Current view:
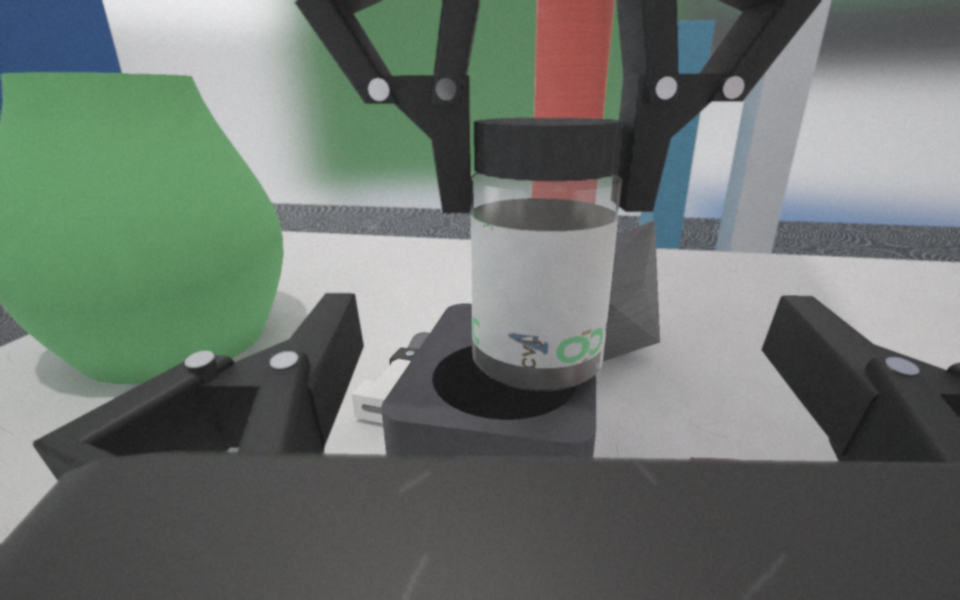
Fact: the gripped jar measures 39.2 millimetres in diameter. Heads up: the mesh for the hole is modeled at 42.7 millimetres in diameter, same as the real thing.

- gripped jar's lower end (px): (536, 358)
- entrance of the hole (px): (504, 375)
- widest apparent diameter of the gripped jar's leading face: 116 px
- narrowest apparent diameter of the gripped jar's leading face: 57 px
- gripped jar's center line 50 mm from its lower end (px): (544, 195)
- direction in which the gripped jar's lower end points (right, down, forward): [0.01, 0.92, 0.39]
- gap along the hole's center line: 2.1 mm
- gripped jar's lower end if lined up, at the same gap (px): (504, 369)
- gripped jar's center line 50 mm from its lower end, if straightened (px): (544, 195)
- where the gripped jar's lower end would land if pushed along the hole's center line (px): (536, 364)
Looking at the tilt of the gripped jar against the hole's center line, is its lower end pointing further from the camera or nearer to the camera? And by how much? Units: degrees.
0°
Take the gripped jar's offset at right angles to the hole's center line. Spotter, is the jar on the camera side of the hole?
No
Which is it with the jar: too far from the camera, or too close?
Too far from the camera, 7.1 mm.
